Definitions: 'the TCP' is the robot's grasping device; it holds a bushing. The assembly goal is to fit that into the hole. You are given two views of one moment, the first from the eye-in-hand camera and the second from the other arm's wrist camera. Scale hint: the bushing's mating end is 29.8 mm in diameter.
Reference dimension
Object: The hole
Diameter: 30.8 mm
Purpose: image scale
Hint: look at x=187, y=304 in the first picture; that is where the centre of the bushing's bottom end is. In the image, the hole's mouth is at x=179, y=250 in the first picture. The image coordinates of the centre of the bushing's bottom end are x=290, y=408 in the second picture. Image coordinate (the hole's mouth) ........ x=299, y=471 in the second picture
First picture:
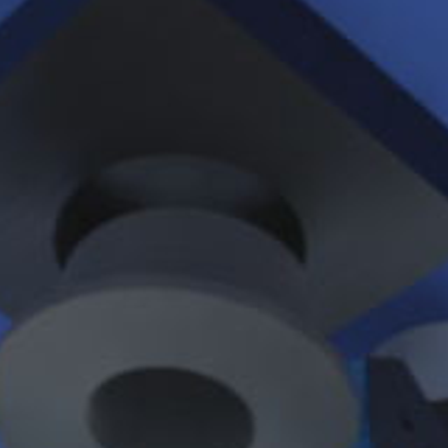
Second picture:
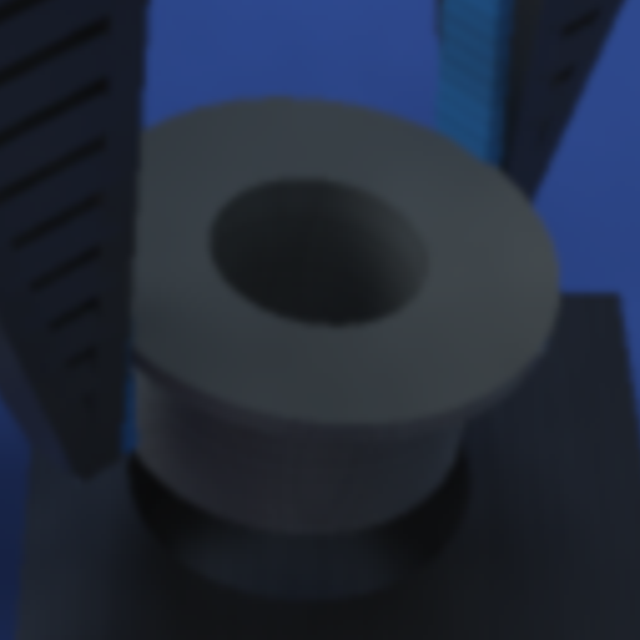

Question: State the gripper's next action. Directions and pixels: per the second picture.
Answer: Tilt the bushing's tail end 4° left, pivoting on its leading end. Move the bushing 1 mm right and 1 mm away from the camera. Then guide it straight in.
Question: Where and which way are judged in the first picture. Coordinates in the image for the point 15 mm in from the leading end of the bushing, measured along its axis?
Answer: x=172, y=401
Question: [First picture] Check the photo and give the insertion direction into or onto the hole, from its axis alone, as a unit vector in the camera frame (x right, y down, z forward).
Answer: [0.06, -0.65, 0.76]
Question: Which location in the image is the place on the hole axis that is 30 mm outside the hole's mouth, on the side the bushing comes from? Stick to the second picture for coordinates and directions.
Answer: x=321, y=212
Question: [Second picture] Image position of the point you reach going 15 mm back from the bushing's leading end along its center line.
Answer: x=313, y=279
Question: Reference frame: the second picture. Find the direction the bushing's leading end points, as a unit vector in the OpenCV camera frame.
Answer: [-0.12, 0.69, 0.72]
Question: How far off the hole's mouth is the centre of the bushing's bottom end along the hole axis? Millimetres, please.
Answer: 8 mm
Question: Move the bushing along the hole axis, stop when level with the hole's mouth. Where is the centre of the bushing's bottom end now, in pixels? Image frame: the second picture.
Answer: x=284, y=475
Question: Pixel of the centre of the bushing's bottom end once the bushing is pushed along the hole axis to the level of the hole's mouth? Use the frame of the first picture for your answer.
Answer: x=190, y=253
